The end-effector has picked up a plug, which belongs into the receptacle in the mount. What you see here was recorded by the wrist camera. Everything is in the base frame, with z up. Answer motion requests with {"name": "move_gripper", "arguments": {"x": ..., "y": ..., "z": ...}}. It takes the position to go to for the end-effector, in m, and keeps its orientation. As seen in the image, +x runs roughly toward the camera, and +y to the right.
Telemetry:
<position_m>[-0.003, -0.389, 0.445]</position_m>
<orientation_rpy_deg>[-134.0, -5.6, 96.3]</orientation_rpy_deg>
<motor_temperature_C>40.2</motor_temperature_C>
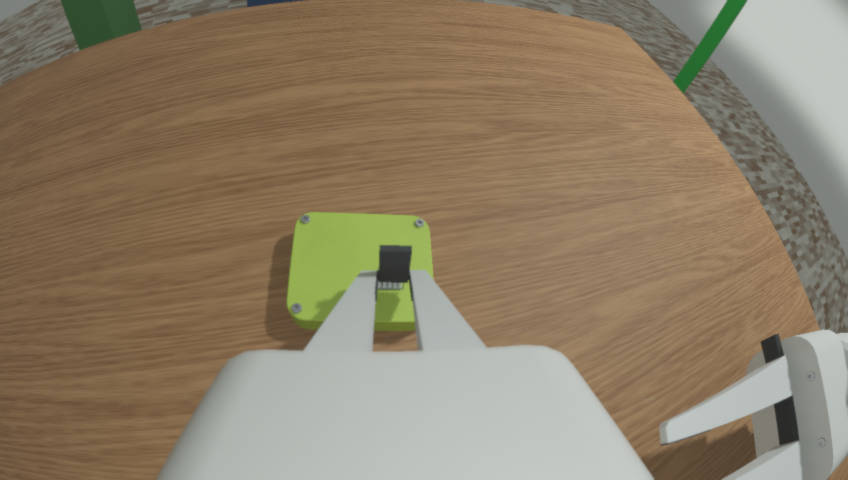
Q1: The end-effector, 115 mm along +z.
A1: {"name": "move_gripper", "arguments": {"x": -0.003, "y": -0.389, "z": 0.560}}
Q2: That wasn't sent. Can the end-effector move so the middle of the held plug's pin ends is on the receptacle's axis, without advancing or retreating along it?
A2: {"name": "move_gripper", "arguments": {"x": -0.005, "y": -0.392, "z": 0.445}}
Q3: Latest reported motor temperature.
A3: 40.2 C
